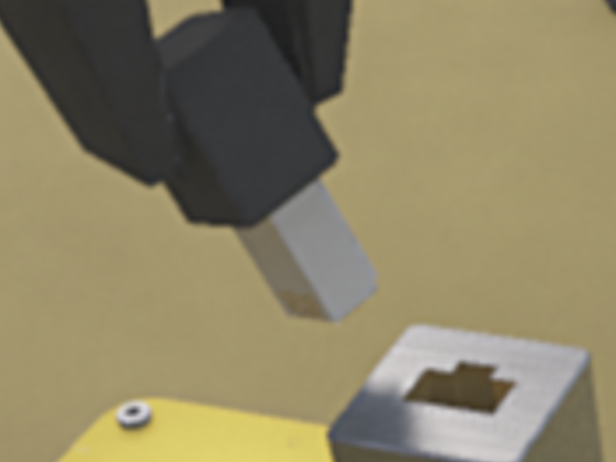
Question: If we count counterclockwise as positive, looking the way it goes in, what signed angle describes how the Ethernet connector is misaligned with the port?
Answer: -24.8°
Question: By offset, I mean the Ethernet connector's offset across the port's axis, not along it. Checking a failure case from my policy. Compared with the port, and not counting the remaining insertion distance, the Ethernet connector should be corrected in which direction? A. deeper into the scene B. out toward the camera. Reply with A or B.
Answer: B
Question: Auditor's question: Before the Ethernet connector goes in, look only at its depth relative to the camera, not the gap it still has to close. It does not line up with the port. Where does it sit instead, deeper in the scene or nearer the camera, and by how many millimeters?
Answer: Deeper in the scene, 8.7 mm
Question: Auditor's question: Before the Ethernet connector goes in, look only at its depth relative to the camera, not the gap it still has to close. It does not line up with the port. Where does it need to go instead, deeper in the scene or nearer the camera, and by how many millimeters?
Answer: Nearer the camera, 8.7 mm
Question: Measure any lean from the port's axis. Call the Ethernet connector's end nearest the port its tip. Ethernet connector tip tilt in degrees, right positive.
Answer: 18.8
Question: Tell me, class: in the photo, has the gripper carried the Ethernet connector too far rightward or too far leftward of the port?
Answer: It has carried it too far leftward.
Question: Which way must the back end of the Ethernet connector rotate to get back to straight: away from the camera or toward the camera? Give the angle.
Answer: Toward the camera, 10.8°
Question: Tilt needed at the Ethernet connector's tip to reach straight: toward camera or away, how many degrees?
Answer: Away, 10.8°
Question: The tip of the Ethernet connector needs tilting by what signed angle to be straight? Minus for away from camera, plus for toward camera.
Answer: -10.8°
